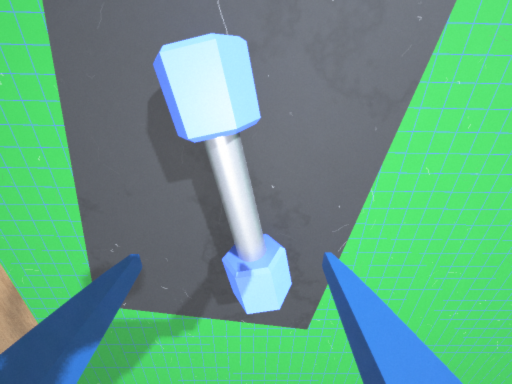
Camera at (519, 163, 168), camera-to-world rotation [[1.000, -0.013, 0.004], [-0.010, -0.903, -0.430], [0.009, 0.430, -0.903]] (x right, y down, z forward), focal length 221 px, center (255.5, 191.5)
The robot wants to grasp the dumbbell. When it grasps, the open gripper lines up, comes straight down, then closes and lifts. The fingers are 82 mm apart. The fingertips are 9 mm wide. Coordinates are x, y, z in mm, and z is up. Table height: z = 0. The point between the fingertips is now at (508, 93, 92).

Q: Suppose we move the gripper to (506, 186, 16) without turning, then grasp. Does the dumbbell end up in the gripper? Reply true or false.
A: false
